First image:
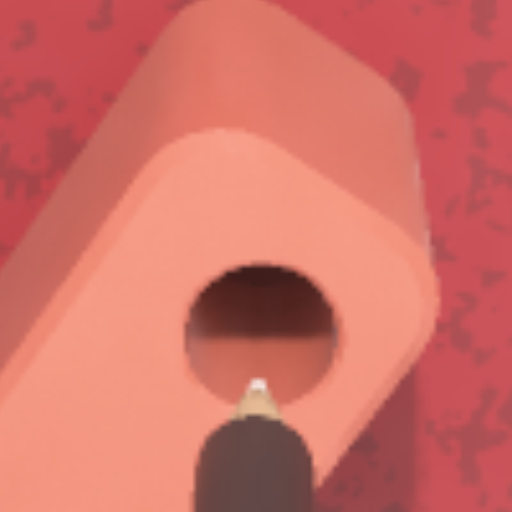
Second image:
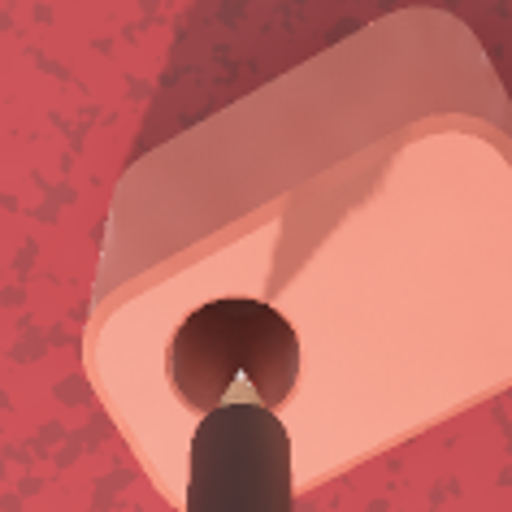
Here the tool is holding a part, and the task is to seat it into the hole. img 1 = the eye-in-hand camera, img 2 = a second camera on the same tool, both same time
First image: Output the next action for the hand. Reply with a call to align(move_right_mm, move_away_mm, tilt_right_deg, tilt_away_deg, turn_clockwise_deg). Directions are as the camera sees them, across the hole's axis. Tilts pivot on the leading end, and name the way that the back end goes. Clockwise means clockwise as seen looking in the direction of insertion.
align(0.1, -1.3, 0, 0, 0)
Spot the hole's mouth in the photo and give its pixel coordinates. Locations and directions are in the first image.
(260, 340)
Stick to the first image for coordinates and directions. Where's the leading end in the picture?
(257, 384)
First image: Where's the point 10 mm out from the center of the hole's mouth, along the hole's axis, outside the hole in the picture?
(259, 381)
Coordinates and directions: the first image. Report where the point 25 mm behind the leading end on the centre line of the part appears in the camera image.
(253, 500)
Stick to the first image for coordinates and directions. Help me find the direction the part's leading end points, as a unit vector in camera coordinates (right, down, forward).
[0.10, -0.45, 0.89]
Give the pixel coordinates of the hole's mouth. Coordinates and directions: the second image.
(235, 361)
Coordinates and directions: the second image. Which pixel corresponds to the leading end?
(241, 376)
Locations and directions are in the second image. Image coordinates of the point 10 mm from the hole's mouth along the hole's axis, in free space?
(234, 396)
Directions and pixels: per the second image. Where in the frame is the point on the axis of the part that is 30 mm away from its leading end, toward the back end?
(239, 498)
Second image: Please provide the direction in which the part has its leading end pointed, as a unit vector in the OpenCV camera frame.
[0.09, -0.46, 0.88]
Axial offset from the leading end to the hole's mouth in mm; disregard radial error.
7.2 mm
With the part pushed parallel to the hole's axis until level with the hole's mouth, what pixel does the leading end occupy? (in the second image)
(242, 351)
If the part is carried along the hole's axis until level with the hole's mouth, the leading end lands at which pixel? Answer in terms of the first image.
(258, 354)
